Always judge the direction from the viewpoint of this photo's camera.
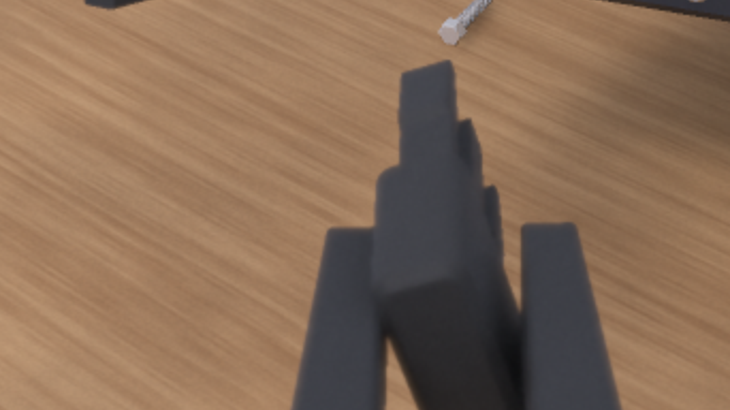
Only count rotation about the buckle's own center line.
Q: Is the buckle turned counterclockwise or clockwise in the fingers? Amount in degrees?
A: 16° counterclockwise
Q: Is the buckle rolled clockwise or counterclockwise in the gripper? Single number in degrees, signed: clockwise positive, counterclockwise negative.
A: -16
